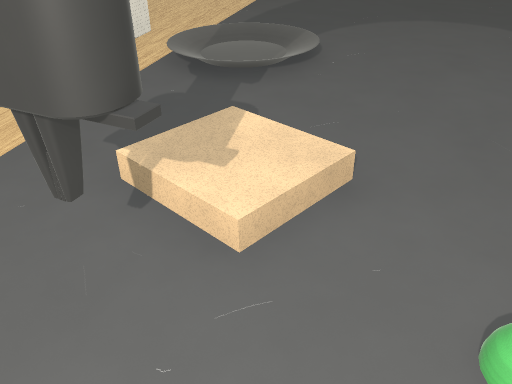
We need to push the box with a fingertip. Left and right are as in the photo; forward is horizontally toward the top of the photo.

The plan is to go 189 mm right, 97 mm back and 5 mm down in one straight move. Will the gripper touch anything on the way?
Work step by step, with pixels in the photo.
Path of the gripper's tip: (69, 196) to (492, 341)
Height above the table: 58 mm to 53 mm
Nothing is in the way.
Answer: No
